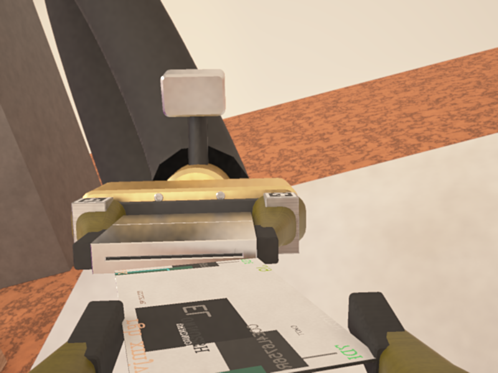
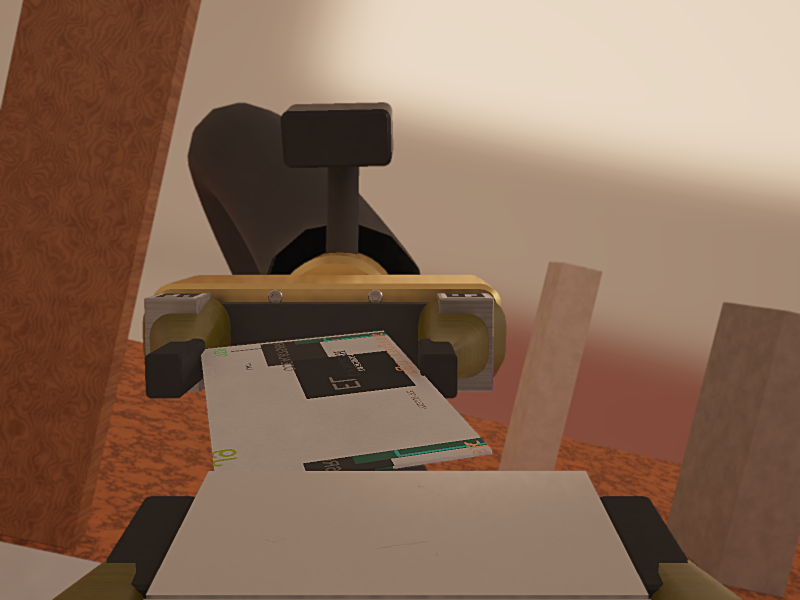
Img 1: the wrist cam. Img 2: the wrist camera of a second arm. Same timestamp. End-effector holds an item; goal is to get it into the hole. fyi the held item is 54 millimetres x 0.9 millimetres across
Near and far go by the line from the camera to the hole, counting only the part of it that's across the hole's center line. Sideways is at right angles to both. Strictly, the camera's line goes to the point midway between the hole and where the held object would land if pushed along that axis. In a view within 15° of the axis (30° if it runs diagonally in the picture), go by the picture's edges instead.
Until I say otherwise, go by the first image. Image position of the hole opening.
(174, 257)
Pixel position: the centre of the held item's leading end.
(189, 265)
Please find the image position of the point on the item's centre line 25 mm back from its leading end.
(203, 286)
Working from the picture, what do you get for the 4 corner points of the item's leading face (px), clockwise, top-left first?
(118, 270), (253, 258), (253, 260), (118, 272)
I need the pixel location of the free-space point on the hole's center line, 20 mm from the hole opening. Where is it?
(167, 272)
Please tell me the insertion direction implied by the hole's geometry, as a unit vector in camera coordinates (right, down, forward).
[-0.03, -0.13, 0.99]
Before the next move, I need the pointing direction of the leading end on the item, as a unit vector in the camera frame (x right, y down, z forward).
[-0.30, -0.12, 0.95]
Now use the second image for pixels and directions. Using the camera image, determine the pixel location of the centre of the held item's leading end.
(361, 472)
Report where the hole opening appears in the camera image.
(397, 502)
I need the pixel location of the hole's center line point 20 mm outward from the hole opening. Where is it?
(397, 452)
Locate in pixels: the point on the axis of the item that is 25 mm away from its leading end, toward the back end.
(335, 421)
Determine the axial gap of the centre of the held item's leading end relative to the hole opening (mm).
11.6
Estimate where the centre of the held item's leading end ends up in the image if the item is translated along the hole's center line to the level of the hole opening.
(358, 502)
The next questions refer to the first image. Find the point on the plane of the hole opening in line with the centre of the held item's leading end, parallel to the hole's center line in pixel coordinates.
(191, 256)
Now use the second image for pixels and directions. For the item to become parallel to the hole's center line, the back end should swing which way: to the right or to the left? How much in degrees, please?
16° right
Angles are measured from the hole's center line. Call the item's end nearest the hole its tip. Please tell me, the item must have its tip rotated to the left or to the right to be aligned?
To the left.
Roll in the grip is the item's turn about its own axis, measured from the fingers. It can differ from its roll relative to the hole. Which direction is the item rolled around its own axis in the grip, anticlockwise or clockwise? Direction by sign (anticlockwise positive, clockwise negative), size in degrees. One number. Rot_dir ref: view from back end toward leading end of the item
-1
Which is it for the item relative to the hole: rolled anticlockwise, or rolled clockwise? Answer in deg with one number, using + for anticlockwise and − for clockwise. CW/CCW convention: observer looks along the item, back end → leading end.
-1
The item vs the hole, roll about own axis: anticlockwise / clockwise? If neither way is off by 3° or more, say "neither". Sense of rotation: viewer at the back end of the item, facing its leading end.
neither
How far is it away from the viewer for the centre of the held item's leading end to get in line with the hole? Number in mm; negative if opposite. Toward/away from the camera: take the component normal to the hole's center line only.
-0.3
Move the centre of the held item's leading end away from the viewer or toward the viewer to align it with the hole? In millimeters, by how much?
0.3 mm toward
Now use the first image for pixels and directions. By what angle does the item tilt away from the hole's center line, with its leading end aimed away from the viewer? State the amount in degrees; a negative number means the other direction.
6
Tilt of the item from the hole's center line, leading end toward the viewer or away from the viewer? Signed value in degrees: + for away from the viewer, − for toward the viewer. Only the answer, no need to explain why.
6
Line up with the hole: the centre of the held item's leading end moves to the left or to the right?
Left
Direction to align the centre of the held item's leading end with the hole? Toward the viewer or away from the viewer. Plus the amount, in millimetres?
2.5 mm away
